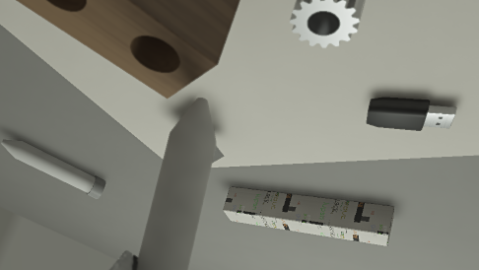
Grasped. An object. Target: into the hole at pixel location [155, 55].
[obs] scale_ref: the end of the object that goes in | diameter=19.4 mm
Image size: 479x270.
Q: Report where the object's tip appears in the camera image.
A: (202, 100)
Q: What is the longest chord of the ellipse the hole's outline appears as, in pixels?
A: 54 px
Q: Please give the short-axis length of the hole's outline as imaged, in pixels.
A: 32 px
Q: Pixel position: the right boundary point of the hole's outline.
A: (179, 65)
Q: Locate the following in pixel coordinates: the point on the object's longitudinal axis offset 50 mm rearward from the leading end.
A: (174, 215)
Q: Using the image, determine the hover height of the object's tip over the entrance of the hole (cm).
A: 0.3 cm
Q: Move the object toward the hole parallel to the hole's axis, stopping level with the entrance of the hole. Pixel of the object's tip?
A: (204, 94)
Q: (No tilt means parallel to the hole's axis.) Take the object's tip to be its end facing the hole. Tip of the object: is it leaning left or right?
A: Left.
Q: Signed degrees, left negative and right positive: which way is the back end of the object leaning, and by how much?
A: +5°
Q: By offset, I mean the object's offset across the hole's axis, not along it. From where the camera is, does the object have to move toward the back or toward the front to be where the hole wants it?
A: front
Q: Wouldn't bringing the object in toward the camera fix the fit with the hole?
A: Yes
